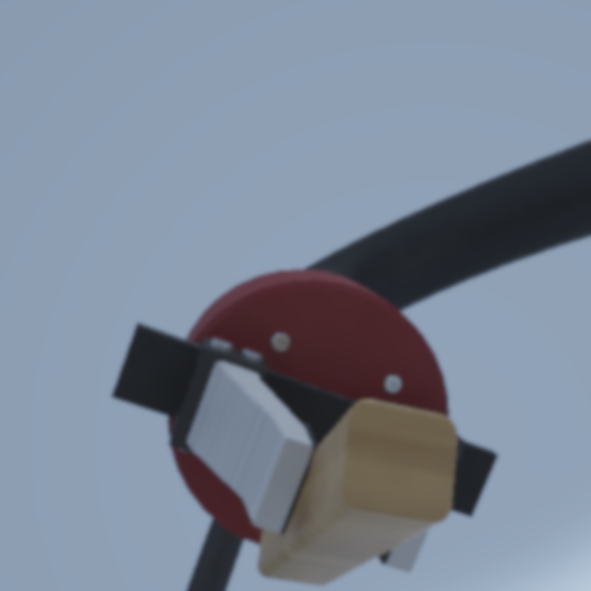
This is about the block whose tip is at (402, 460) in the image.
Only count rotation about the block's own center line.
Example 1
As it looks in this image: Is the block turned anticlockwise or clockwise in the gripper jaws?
anticlockwise

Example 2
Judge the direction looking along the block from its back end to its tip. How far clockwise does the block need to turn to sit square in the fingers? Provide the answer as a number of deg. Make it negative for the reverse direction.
-7.2

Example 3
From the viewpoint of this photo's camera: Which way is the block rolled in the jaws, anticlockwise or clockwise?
anticlockwise

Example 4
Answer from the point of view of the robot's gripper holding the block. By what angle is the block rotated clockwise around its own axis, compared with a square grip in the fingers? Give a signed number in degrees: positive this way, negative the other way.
7.2
